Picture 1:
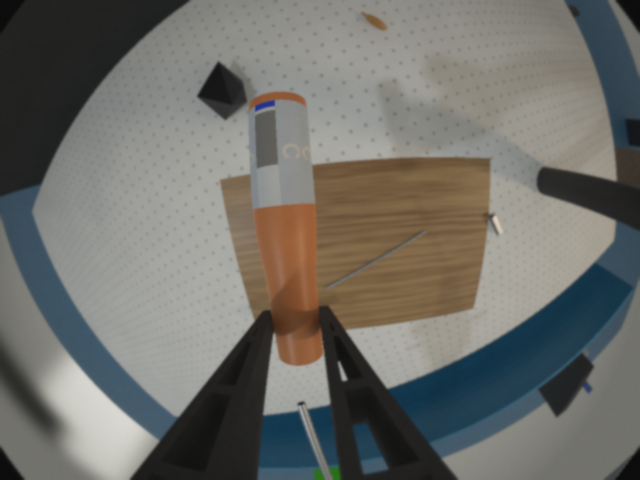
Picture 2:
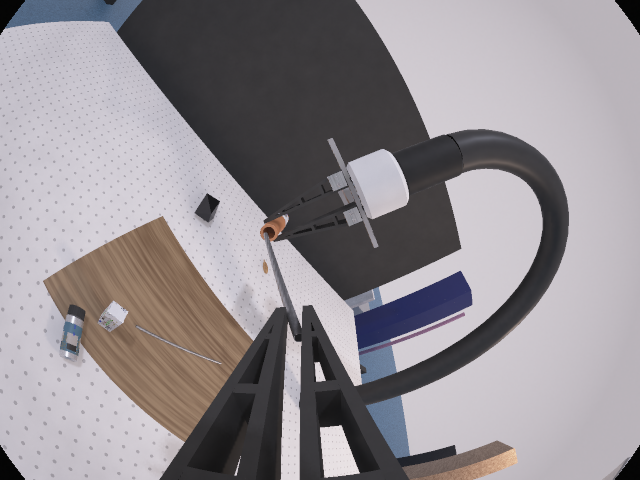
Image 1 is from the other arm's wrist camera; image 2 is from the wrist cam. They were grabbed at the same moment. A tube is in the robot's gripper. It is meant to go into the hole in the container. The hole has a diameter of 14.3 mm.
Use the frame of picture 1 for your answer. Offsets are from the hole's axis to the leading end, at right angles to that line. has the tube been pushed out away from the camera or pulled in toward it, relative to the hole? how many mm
pulled in toward the camera, 3.3 mm
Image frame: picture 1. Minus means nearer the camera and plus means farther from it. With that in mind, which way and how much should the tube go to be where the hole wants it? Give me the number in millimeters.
+3.3 mm
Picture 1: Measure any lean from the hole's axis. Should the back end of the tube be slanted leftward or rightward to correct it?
It should be slanted leftward.
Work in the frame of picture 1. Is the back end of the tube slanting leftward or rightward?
It slants rightward.
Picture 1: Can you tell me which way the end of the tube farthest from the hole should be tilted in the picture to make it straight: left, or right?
Left
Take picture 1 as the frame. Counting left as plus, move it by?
-3.9 mm
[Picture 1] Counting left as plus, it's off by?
3.9 mm
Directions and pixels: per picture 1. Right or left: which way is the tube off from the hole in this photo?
It's off to the left.
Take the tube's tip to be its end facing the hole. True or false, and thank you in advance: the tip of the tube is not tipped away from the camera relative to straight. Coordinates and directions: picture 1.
False
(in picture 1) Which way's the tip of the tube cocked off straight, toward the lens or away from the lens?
Away
